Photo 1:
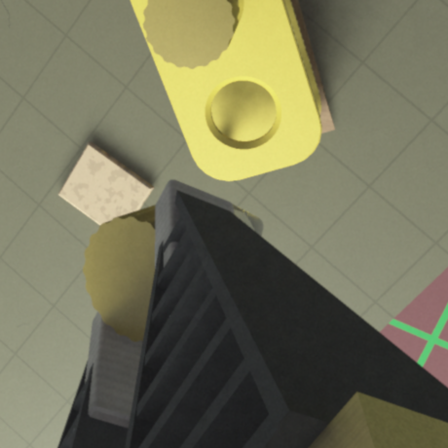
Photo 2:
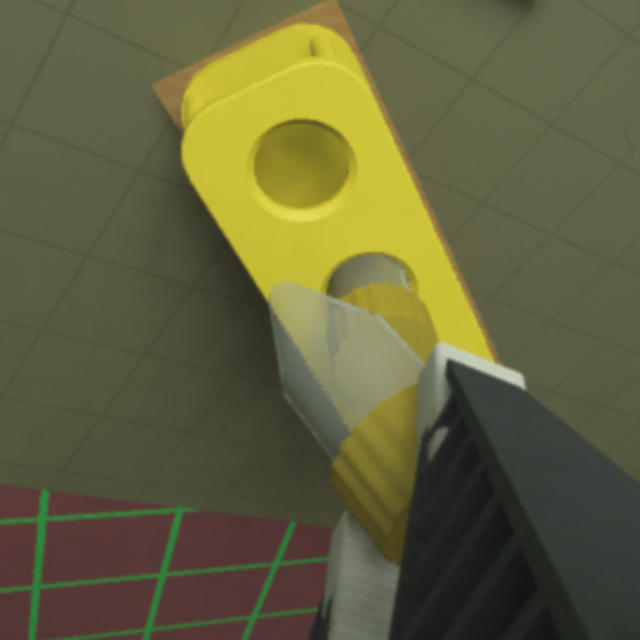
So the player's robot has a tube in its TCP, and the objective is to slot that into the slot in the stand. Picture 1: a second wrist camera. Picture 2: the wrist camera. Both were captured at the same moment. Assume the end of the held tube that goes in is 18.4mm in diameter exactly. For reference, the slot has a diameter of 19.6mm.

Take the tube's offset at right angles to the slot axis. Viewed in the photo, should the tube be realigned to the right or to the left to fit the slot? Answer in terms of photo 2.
Right
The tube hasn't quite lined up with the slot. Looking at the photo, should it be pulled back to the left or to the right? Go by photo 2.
It should be pulled back to the right.
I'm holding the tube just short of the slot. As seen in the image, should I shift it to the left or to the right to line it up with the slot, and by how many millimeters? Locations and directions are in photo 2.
To the right, 8 mm
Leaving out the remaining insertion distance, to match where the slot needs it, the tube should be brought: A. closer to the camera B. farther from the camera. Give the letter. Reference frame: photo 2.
B
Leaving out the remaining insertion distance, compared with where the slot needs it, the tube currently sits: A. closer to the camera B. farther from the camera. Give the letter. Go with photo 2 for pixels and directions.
A
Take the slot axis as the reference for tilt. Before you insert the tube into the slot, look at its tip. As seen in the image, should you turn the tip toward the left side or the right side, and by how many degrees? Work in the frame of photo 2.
The right side, 23 degrees
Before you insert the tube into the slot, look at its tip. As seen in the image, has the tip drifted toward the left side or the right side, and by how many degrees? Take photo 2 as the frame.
The left side, 23 degrees
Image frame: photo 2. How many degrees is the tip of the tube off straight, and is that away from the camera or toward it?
15°, toward the camera
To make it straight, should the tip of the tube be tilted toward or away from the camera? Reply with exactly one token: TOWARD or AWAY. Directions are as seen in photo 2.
AWAY
